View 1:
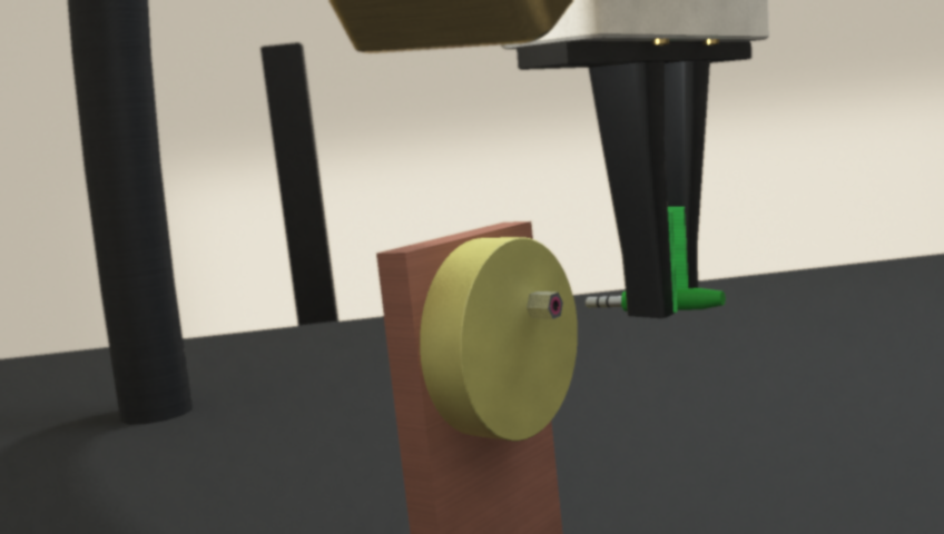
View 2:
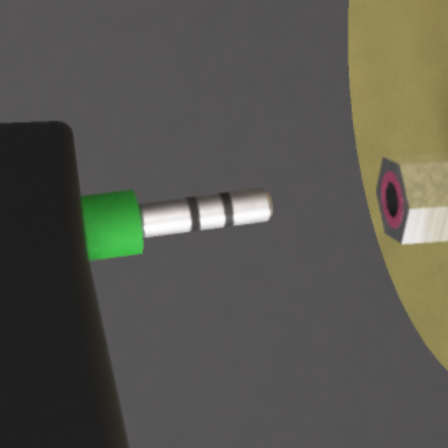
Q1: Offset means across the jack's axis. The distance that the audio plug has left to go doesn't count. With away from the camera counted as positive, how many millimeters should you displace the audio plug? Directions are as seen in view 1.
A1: 2.6 mm
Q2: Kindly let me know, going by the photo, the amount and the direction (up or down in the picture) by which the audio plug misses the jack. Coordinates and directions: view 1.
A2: Up, 1.3 mm
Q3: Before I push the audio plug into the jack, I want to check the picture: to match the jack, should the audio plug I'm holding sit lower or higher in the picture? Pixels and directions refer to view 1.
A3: lower
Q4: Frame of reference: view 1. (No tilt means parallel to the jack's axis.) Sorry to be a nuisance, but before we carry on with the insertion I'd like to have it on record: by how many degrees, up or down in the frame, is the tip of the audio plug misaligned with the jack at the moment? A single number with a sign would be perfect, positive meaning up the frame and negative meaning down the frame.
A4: -3°
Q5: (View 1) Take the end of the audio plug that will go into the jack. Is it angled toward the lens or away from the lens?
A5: Toward the lens
